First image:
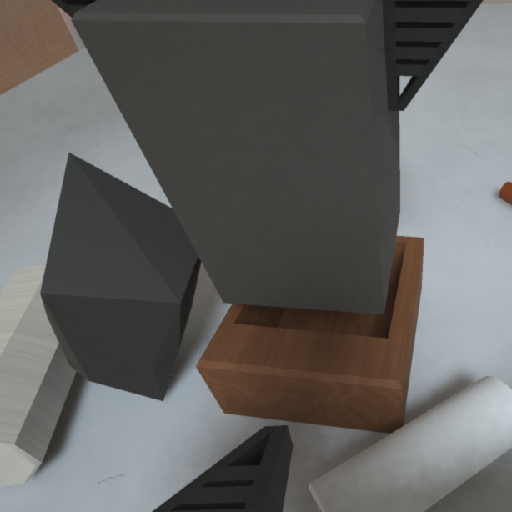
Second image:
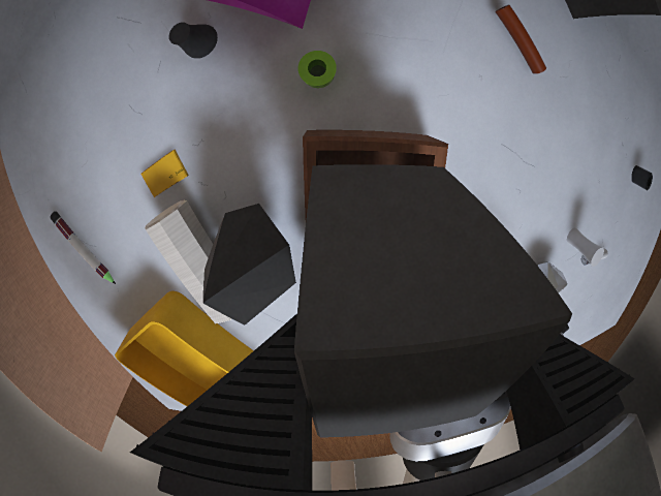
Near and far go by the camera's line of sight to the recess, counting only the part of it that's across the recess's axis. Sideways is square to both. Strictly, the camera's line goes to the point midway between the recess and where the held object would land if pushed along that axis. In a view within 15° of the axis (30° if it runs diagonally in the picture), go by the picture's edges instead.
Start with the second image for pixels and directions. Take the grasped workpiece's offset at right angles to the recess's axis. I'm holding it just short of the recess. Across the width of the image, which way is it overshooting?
To the left.
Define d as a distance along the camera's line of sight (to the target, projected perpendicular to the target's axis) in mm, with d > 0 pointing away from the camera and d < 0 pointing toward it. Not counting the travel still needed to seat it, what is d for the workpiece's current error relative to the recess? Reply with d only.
0.9
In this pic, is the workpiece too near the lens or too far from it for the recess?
Too far
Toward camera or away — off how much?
0.9 mm away from the camera.
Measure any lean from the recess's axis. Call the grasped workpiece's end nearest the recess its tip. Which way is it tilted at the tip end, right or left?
right
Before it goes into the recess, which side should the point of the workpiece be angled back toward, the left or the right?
It should be angled back toward the left.
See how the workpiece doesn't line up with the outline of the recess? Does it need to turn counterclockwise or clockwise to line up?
clockwise
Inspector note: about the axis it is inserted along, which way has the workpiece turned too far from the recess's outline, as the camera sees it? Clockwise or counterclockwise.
counterclockwise
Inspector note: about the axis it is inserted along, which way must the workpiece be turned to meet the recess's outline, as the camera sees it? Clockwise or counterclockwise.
clockwise
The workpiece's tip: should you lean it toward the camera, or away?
away
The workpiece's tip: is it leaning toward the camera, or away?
toward
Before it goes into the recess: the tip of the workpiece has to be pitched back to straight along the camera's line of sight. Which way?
Away from the lens
